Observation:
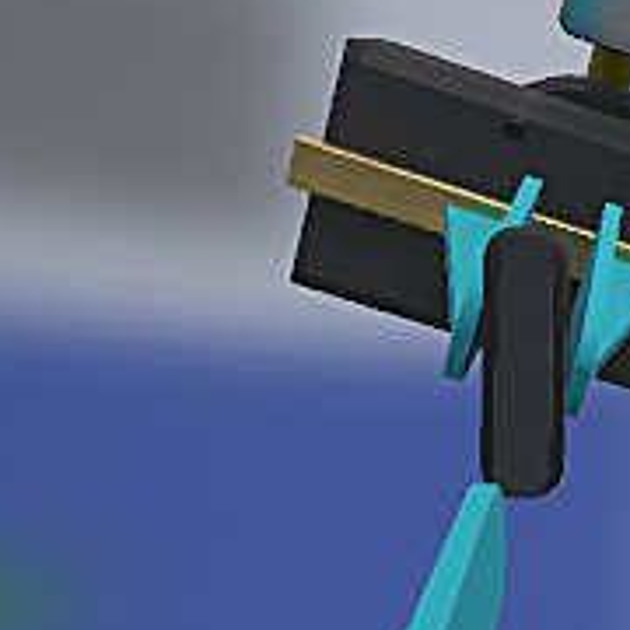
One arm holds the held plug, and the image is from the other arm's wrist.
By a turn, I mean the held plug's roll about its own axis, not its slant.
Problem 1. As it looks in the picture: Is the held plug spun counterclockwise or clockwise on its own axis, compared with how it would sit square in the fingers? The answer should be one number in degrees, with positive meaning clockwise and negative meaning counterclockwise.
-15.6
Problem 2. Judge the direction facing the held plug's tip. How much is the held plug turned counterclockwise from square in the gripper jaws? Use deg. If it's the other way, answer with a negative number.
15.6
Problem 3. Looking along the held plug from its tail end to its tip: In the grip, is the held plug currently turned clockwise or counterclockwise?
clockwise
